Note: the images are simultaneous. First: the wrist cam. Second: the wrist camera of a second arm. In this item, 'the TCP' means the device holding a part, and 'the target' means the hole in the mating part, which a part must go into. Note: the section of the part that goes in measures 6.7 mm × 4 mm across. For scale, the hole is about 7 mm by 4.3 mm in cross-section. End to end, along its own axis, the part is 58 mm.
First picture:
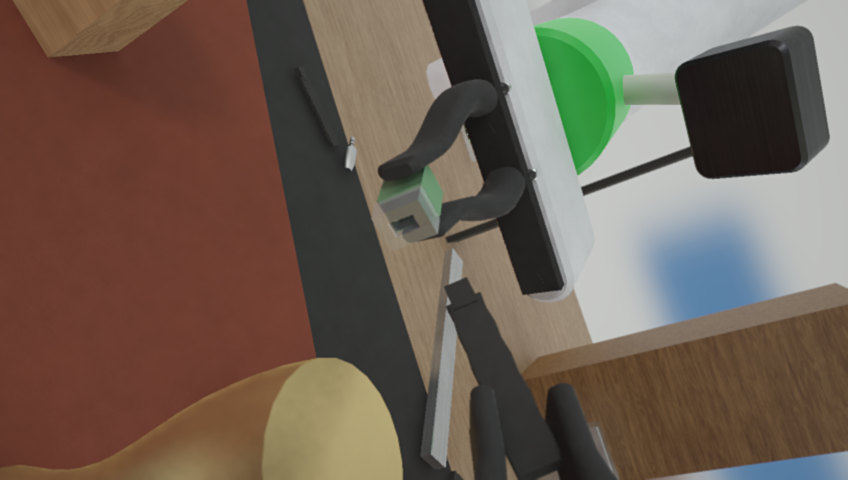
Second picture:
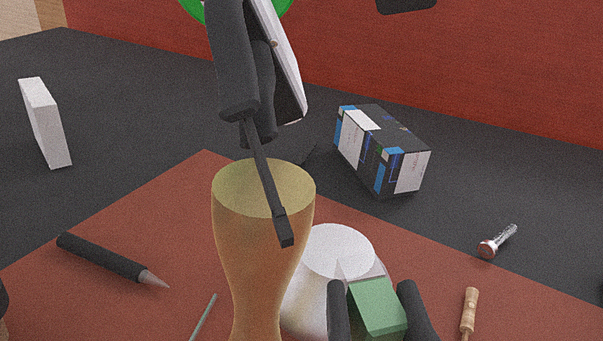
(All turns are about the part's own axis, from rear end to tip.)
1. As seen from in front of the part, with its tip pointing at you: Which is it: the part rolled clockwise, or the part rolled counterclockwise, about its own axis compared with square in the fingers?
Clockwise
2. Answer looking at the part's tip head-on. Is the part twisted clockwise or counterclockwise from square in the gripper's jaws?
Clockwise
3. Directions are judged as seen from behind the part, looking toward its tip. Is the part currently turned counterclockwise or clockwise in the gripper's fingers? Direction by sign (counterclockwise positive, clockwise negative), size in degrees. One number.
18.2
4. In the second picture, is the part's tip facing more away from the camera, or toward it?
Toward
